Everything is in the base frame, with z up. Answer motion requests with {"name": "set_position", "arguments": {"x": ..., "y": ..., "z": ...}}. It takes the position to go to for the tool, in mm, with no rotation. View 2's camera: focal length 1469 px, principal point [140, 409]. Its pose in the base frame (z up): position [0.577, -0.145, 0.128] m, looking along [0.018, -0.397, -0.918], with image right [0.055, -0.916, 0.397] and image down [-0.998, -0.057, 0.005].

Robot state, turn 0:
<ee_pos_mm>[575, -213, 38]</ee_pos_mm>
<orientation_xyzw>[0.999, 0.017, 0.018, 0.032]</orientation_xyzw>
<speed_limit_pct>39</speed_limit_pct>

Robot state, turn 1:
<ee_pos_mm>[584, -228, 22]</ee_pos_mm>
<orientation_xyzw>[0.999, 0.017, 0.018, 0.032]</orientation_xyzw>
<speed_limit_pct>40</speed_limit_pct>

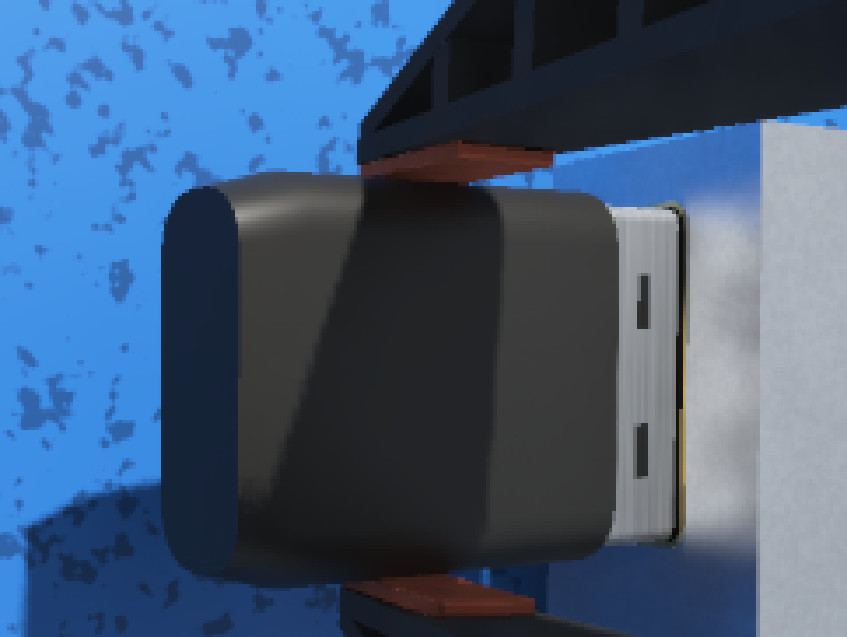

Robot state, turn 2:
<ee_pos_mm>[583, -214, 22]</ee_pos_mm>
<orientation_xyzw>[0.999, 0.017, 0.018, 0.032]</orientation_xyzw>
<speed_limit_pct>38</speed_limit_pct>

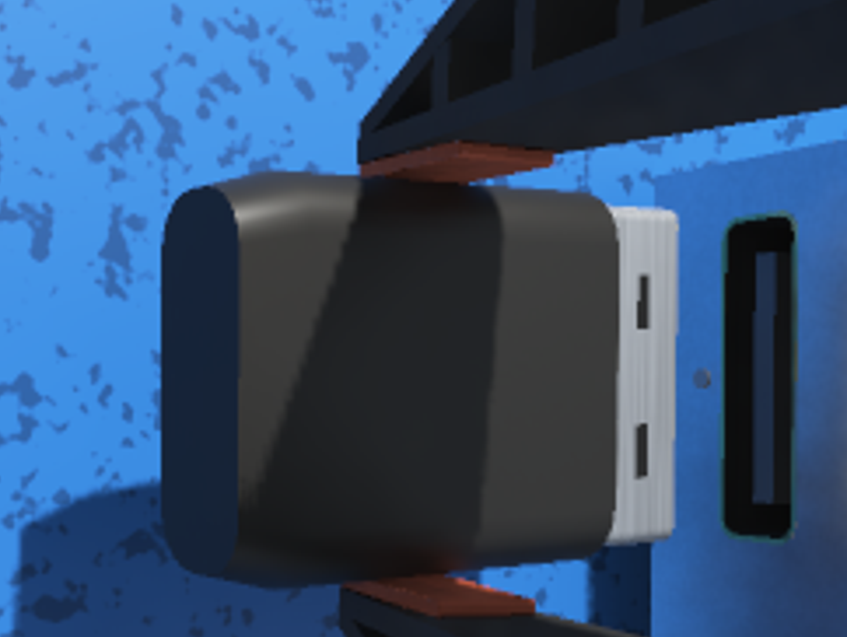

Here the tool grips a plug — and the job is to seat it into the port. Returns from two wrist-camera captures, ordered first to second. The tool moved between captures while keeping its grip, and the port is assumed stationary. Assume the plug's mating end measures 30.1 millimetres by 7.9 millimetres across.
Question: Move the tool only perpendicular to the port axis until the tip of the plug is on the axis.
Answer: {"name": "set_position", "arguments": {"x": 583, "y": -214, "z": 22}}
